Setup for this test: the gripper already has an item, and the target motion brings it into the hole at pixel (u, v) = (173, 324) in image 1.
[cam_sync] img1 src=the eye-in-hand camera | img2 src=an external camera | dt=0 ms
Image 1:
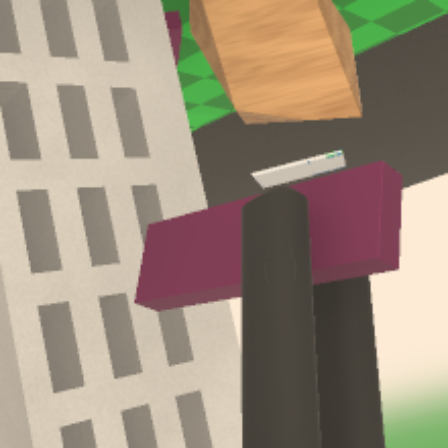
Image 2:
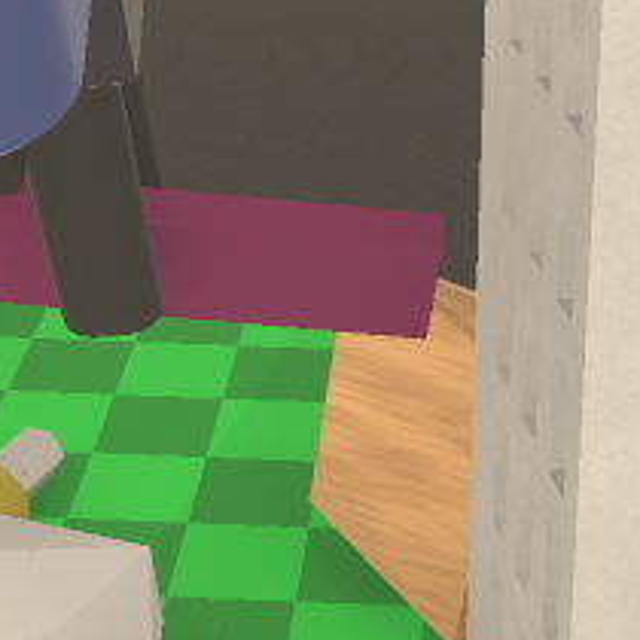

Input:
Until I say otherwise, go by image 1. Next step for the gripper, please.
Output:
Swing the item's rear end 8 degrees toward the top of the picture and 9 degrees to the near side, pivoting on its tip. Twist it 23 degrees counterclockwise, as seen from its rear end. Shift the item 13.4 mm toward the bottom of the picture and 7.9 mm to the far side. Then guide it straight in.
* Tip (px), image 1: (152, 267)
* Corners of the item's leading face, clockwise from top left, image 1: (147, 224), (169, 234), (156, 311), (133, 303)
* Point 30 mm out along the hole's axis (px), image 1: (250, 298)
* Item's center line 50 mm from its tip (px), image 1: (341, 225)
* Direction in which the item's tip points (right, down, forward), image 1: [-0.78, 0.19, 0.59]
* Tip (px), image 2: (435, 277)
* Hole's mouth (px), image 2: (511, 158)
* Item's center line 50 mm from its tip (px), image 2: (50, 243)
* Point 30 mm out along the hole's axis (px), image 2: (292, 173)
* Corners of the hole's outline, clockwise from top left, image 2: (507, 87), (520, 106), (515, 229), (503, 208)
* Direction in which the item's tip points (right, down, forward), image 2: [0.99, 0.10, 0.09]
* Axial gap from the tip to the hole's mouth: 12.6 mm
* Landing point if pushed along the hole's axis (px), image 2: (528, 270)
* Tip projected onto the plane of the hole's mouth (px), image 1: (123, 280)
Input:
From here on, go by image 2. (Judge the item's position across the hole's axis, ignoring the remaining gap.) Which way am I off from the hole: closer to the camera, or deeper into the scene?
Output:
Closer to the camera.
